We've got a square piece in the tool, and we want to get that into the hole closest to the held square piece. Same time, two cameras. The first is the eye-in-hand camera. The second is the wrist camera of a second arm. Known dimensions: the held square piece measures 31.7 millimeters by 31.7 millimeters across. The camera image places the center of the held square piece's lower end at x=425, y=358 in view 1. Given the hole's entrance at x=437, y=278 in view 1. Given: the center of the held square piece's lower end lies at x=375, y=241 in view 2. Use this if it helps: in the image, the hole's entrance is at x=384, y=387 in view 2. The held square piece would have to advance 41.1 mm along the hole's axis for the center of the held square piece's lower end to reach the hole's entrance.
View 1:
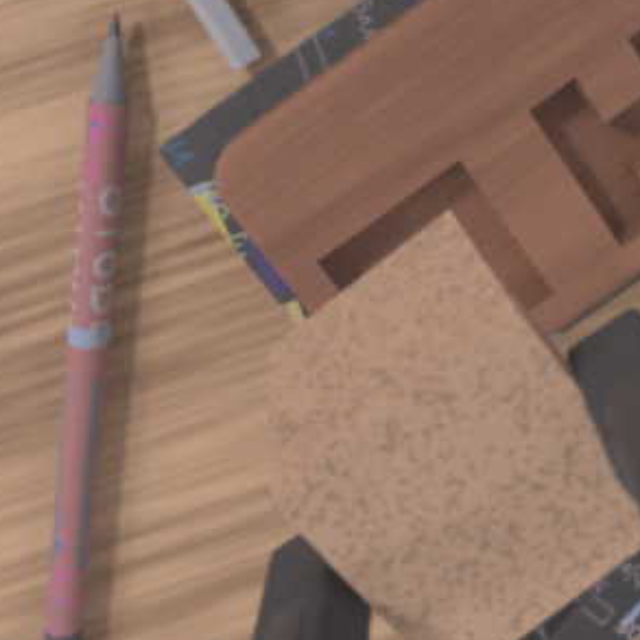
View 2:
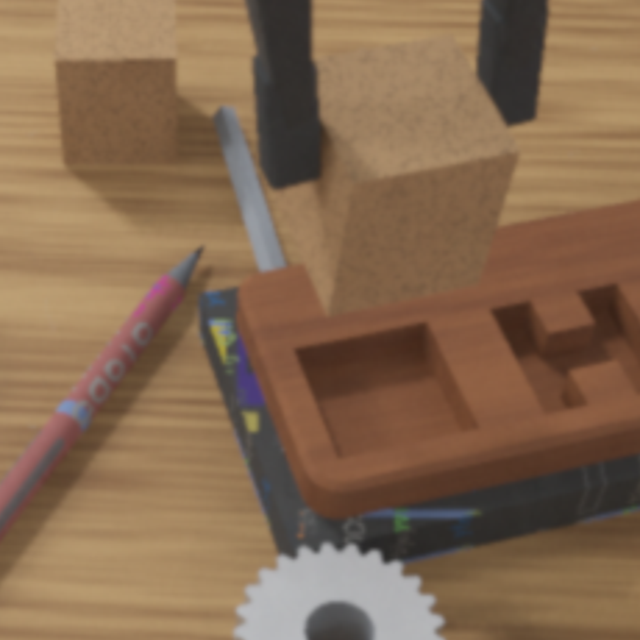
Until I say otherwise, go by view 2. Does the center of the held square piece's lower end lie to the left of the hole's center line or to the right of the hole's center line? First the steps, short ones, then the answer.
Leading end at x=375, y=241, hole at x=384, y=387
Gap along the axis ≈ 41.1 mm
Pushed straight in, it lands at x=355, y=372
Its miss has a component of 30.6 px to the left
Scale that way ≈ 4.52 px/mm
Offset = 30.6 / 4.52 = 6.8 mm
Answer: Left
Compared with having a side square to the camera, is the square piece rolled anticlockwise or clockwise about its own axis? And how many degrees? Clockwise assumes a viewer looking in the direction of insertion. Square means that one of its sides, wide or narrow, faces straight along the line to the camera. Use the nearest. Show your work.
Across its leading end, its midline runs from x=300, y=256 to x=447, y=226
Square to the camera, that would run from x=298, y=225 to x=453, y=257
So it's rolled about 30° anticlockwise
Answer: Anticlockwise, 30°
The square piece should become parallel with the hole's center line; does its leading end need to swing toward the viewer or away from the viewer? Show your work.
If it were straight, the square piece would be seen about 46° from end-on
It's seen about 43° from end-on
Its back end leans 46 - 43 = 3° toward the viewer, so its leading end points away from the viewer
Answer: Toward
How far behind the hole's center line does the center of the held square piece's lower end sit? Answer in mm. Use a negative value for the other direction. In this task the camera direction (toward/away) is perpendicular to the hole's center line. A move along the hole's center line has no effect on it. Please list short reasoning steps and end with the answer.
View 2: leading end at x=375, y=241, hole at x=384, y=387
View 1: leading end at x=425, y=358, hole at x=437, y=278
Let g be the gap along the axis, d the offset away from view 2's camera, and s the offset to the right in view 2
s ≈ -6.8 mm
In view 2 it looks 28.7 mm out along the axis: 0.64 g + 0.76 d + 0.01 s = 28.7
In view 1 it looks 10.0 mm out along the axis: 0.34 g - 0.92 d + 0.2 s = 10.0
Solving: g = 41.4 mm, d = 3.0 mm
Answer: 3.0
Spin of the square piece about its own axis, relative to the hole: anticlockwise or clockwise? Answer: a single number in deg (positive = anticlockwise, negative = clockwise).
2
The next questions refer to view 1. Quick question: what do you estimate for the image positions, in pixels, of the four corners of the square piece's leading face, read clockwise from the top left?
x=268, y=348, x=449, y=209, x=573, y=368, x=403, y=497
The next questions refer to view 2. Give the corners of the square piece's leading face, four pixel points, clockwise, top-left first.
x=275, y=199, x=419, y=171, x=478, y=284, x=327, y=316
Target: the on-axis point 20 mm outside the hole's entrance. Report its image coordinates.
x=394, y=327
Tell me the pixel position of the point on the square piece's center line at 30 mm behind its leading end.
x=399, y=131
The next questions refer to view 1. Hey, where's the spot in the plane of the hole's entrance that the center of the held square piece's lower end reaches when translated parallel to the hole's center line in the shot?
x=399, y=269
